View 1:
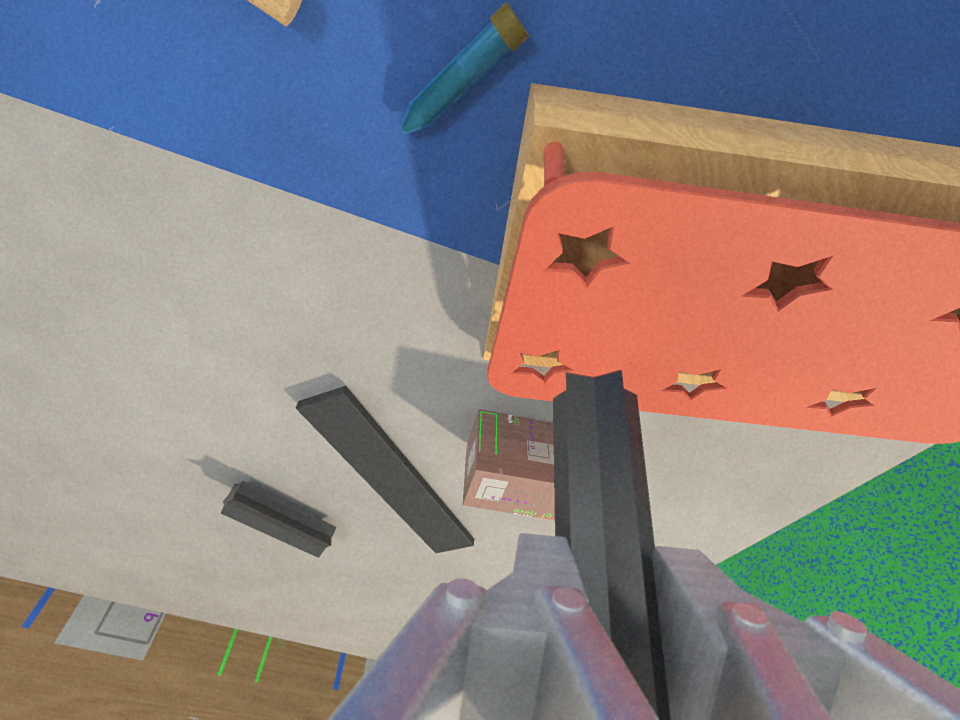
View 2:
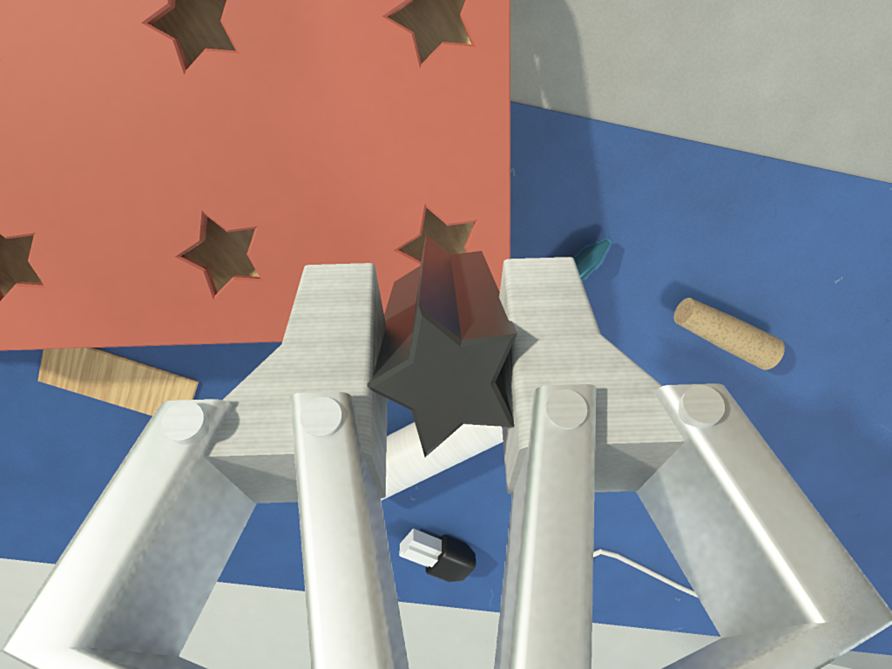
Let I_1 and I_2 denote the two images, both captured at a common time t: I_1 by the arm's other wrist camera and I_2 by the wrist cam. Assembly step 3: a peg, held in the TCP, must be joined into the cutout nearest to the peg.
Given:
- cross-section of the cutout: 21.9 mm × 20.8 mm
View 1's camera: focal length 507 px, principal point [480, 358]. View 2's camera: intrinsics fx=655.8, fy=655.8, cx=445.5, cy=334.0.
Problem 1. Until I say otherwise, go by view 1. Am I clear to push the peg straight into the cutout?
Yes. It's lined up and straight, so guide it straight in.
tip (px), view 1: [593, 387]
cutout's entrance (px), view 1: [585, 257]
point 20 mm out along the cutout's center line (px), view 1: [589, 315]
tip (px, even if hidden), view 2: [442, 279]
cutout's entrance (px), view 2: [441, 248]
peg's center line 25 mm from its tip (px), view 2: [444, 308]
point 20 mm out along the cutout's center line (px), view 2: [441, 261]
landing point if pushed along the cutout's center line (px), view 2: [440, 249]
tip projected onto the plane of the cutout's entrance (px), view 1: [585, 257]
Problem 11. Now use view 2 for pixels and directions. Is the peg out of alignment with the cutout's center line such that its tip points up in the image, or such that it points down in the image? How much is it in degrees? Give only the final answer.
0°
